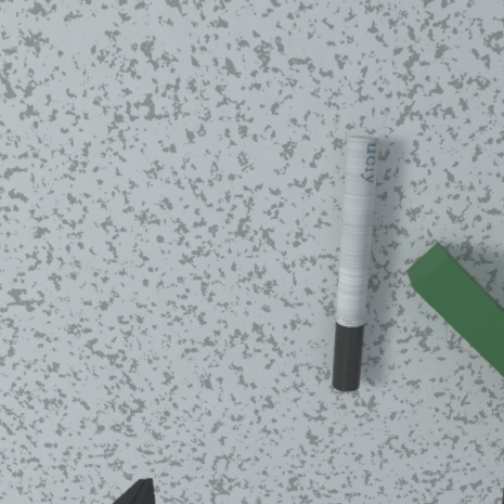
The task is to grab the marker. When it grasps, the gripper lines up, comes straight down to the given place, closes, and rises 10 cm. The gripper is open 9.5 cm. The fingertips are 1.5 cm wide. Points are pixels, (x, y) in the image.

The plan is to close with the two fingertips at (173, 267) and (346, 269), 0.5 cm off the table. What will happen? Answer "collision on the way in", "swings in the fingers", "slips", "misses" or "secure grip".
collision on the way in
